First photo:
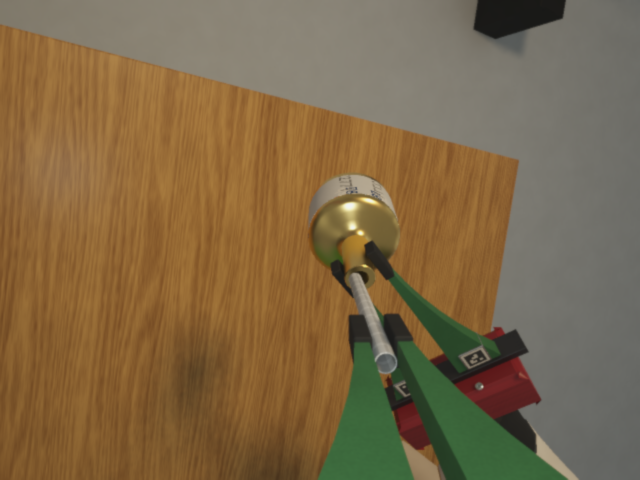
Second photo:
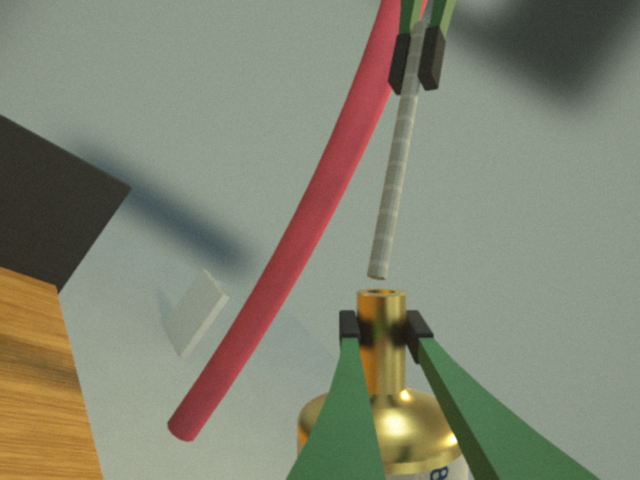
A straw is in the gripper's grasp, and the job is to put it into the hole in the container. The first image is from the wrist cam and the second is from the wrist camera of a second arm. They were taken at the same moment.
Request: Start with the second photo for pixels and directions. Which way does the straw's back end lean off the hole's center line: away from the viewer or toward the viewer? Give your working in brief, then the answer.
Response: If it were straight, the straw would be seen about 83° from end-on
It's seen about 103° from end-on
Its back end leans 103 - 83 = 20° away from the viewer, so its leading end points toward the viewer
Answer: Away

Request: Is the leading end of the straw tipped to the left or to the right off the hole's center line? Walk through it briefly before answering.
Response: Leading end at [376, 277]
50 mm back along its center line: [400, 145]
If it were straight, that would be at [376, 126]
The difference has a component of 24.5 px to the right
At about 2.92 px/mm, that's 24.5 / 2.92 = 8.4 mm
Its back end leans asin(8.4 / 50) = 10° that way, so its leading end points to the left
Answer: Left

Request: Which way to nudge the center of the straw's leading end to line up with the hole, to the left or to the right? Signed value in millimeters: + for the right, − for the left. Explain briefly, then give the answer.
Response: Leading end at [376, 277], hole at [381, 291]
Gap along the axis ≈ 4.1 mm
Pushed straight in, it lands at [376, 289]
Its miss has a component of 5.2 px to the left
Scale that way ≈ 3.06 px/mm
Offset = 5.2 / 3.06 = 1.7 mm
Answer: 1.7

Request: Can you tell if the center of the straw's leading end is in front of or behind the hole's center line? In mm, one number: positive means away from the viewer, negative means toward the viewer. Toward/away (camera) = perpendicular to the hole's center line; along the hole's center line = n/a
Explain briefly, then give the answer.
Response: The second photo: leading end at [376, 277], hole at [381, 291]
The first photo: leading end at [354, 279], hole at [360, 278]
Let g be the gap along the axis, d the offset away from the second photo's camera, and s the offset to the right in the second photo
s ≈ -1.7 mm
In the second photo it looks 4.6 mm out along the axis: 0.99 g + 0.15 d = 4.6
In the first photo it looks 0.0 mm out along the axis: 0.58 g - 0.78 d - 0.24 s = 0.0
Solving: g = 4.1 mm, d = 3.6 mm
Answer: 3.6
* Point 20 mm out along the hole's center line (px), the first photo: [363, 302]
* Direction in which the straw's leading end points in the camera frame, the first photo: [-0.02, -0.15, 0.99]
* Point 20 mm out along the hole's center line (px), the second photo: [381, 230]
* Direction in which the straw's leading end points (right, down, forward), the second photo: [-0.21, 0.94, -0.27]
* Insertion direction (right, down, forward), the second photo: [0.00, 1.00, 0.04]
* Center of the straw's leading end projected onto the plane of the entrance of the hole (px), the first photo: [354, 274]
